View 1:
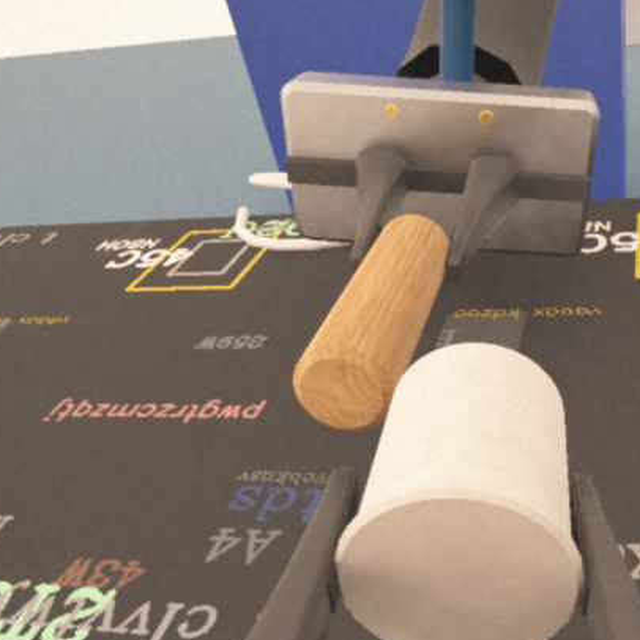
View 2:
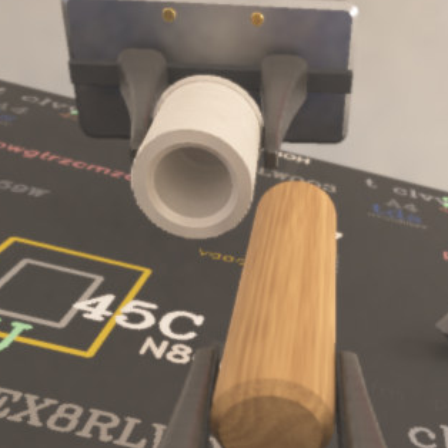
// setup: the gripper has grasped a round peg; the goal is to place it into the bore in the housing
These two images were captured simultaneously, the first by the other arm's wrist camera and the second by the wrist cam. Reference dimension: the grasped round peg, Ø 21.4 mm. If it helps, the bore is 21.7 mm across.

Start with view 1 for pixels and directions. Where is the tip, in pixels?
[340, 394]
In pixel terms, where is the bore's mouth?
[477, 417]
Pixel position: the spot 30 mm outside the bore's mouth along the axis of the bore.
[486, 343]
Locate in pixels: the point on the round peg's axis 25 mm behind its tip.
[370, 337]
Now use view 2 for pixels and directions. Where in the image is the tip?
[296, 214]
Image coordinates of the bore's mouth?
[192, 186]
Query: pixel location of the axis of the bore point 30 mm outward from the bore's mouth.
[176, 240]
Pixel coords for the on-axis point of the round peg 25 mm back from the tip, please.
[291, 261]
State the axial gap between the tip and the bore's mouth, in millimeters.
8.9
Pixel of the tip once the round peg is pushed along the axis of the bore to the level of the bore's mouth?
[296, 199]
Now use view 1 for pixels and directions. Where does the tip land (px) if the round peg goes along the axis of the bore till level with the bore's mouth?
[330, 419]
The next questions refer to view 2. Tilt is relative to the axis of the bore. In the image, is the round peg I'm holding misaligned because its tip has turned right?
Yes
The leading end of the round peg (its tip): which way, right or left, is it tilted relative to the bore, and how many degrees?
Right, 3°
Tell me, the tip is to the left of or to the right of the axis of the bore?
right
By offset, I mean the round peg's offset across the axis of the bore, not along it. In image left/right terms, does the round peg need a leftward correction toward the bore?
Yes
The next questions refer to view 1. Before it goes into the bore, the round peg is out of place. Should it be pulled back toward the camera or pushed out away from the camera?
Pulled back
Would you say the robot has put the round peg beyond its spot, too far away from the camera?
Yes
